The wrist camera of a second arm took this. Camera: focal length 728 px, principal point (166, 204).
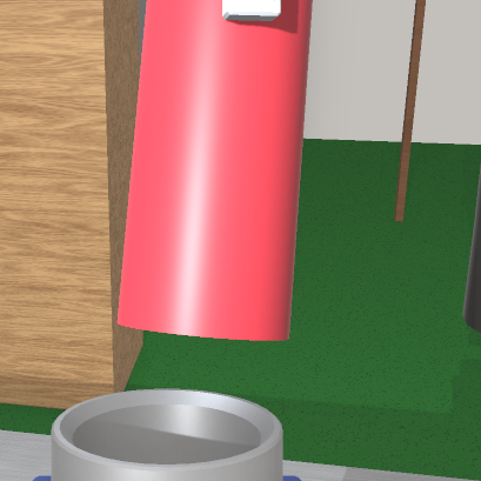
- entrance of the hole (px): (166, 421)
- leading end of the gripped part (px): (202, 329)
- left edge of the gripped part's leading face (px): (117, 322)
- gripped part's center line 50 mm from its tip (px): (224, 54)
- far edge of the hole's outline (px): (169, 393)
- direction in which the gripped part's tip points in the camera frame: [-0.09, 0.99, -0.10]
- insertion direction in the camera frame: [0.00, 1.00, 0.04]
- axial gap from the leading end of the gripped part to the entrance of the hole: 13 mm
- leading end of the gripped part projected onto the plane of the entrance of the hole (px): (202, 400)
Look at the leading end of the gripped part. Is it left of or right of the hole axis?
right
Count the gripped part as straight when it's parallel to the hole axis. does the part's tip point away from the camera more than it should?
no
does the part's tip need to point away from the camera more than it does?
yes
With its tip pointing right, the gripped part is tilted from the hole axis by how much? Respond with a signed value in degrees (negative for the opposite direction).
-5
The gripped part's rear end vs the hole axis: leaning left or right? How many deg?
right, 5 deg
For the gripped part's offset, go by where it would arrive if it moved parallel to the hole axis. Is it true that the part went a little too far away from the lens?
Yes
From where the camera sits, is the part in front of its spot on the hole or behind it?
behind
